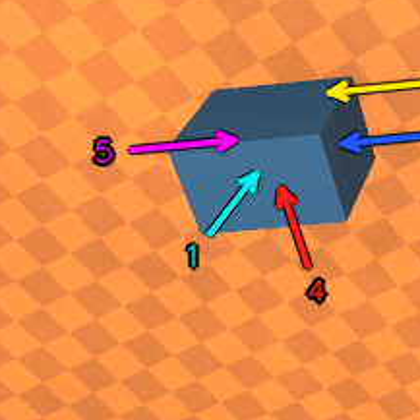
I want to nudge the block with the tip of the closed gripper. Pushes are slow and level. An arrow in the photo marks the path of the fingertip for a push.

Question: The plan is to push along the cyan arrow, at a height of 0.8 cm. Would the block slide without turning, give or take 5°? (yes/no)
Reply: no
